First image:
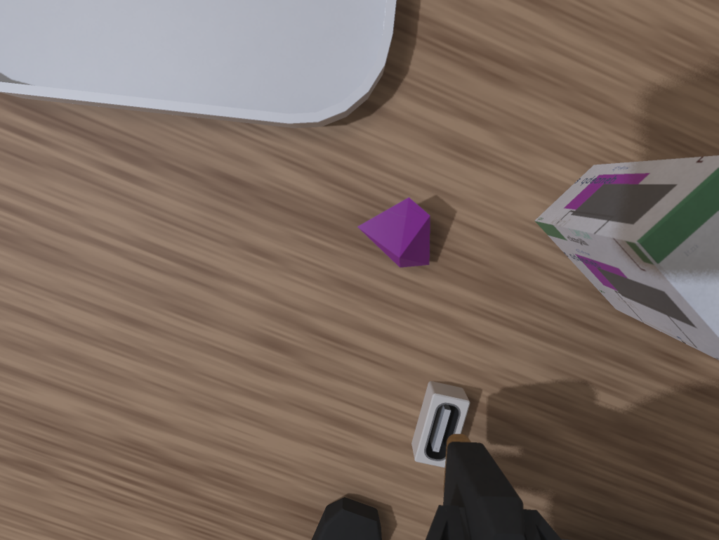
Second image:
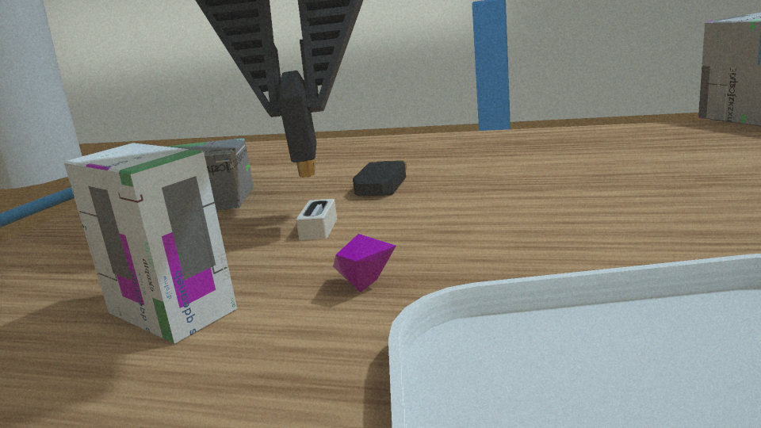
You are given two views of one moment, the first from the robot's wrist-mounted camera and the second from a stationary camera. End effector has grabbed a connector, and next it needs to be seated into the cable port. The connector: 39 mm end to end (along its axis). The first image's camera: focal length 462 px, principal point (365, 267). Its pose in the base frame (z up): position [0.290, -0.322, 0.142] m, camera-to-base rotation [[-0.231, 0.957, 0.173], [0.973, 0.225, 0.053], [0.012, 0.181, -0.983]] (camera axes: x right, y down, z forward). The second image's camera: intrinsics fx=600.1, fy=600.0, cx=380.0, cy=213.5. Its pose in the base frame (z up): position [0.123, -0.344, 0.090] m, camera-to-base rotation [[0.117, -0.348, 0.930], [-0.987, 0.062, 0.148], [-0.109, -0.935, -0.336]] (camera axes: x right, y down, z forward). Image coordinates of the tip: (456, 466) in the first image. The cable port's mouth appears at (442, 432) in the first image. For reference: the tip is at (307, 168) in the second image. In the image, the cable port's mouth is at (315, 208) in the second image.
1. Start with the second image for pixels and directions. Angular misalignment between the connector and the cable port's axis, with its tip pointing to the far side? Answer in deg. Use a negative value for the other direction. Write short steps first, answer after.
If it were straight, the connector would be seen about 76° from end-on
It's seen about 68° from end-on
Its rear end leans 76 - 68 = 8° to the near side, so its tip points to the far side
Answer: 8
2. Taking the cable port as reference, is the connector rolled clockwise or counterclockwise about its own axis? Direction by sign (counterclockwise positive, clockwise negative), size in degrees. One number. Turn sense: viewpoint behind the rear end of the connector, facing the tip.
10
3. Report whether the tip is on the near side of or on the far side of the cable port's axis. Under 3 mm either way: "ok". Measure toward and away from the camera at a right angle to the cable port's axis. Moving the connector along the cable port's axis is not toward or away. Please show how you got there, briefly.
The second image: tip at (307, 168), cable port at (315, 208)
The first image: tip at (456, 466), cable port at (442, 432)
Let g be the gap along the axis, d the offset away from the second image's camera, and s the offset to the right in the second image
s ≈ -0.8 mm
In the second image it looks 16.7 mm out along the axis: 0.95 g + 0.31 d = 16.7
In the first image it looks 9.3 mm out along the axis: 0.52 g + 0.82 d - 0.24 s = 9.3
Solving: g = 17.6 mm, d = -0.1 mm
Answer: ok
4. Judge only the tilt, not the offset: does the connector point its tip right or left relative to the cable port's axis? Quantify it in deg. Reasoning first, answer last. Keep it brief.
Tip at (307, 168)
30 mm back along its center line: (293, 98)
If it were straight, that would be at (296, 96)
The difference has a component of 2.9 px left
At about 2.54 px/mm, that's 2.9 / 2.54 = 1.1 mm
Its rear end leans asin(1.1 / 30) = 2° that way, so its tip points right
Answer: Right, 2°
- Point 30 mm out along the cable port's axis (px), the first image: (463, 496)
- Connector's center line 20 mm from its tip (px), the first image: (477, 507)
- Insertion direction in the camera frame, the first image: [-0.01, -0.18, 0.98]
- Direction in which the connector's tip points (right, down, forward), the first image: [-0.05, -0.05, 1.00]
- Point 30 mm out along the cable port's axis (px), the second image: (305, 139)
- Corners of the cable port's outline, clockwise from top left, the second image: (312, 201), (328, 200), (319, 215), (302, 216)
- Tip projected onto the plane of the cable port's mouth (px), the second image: (313, 208)
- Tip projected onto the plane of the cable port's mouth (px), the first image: (444, 431)
